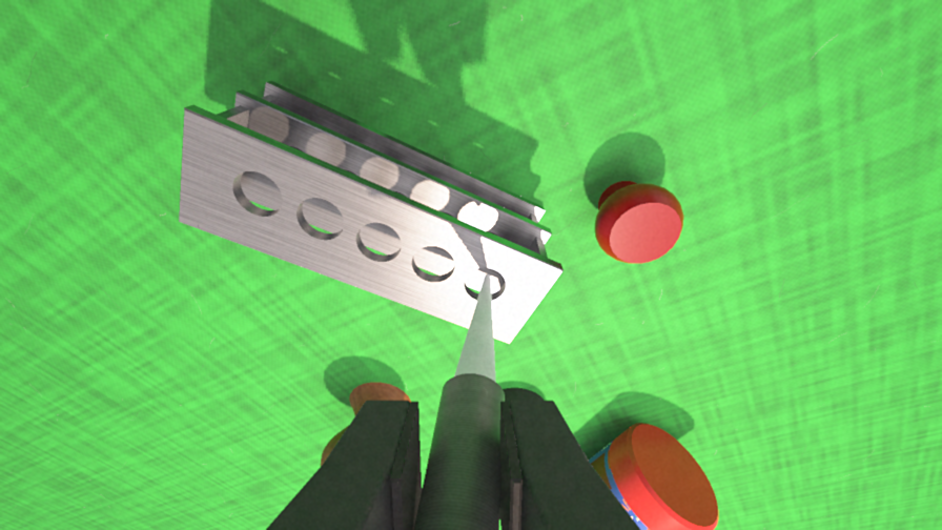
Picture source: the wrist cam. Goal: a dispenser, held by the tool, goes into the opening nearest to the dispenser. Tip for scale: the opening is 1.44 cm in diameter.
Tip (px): [487, 276]
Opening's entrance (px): [484, 285]
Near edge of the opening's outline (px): [484, 267]
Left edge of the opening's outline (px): [463, 285]
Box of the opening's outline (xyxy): [463, 267, 506, 301]
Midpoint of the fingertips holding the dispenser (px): [460, 452]
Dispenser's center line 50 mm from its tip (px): [471, 406]
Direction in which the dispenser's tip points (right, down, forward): [0.11, -0.56, 0.82]
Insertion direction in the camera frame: [0.03, -0.55, 0.84]
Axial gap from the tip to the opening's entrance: 0.2 mm
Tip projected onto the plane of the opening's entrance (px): [487, 276]

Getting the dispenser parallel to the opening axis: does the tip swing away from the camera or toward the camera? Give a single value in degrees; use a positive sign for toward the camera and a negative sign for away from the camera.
-1

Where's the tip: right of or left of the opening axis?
Right

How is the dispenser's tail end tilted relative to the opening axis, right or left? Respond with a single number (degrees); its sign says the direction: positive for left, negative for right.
5

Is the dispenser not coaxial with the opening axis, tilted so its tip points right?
Yes

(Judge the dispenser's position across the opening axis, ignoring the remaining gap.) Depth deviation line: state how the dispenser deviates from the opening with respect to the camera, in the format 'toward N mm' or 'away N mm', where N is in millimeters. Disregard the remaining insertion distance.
toward 3.6 mm

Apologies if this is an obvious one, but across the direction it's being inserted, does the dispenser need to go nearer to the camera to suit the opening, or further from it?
further
